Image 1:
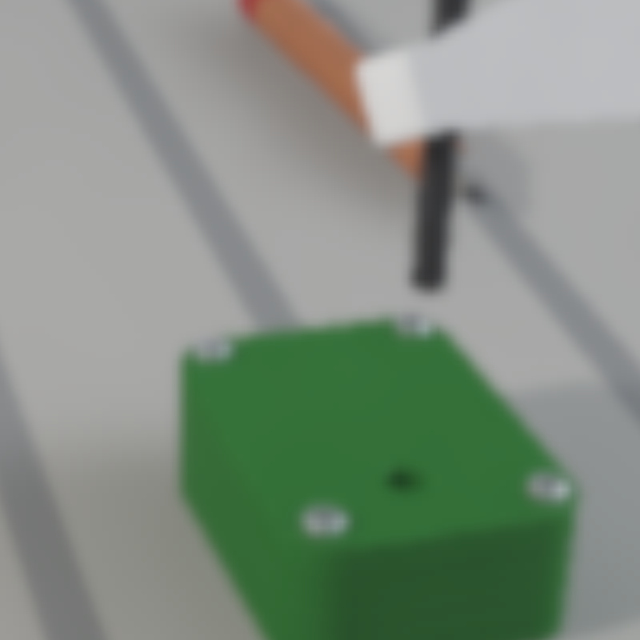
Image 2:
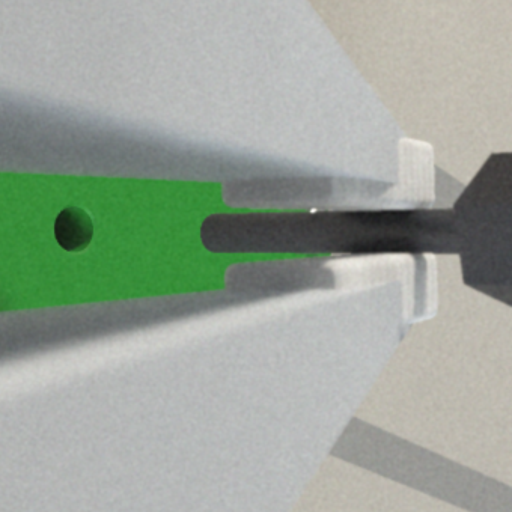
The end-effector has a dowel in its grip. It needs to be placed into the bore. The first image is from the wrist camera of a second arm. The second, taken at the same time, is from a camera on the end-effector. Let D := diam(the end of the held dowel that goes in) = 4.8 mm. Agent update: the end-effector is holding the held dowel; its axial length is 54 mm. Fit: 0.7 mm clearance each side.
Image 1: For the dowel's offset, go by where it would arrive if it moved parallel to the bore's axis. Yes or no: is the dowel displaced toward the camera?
No
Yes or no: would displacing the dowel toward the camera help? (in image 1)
Yes
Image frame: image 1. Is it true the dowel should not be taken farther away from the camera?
Yes
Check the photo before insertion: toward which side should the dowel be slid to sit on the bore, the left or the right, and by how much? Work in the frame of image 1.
The left, 1 mm
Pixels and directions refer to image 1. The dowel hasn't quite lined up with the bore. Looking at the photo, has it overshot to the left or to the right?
It has overshot to the right.
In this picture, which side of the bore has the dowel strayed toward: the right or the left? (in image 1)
It has strayed toward the right.
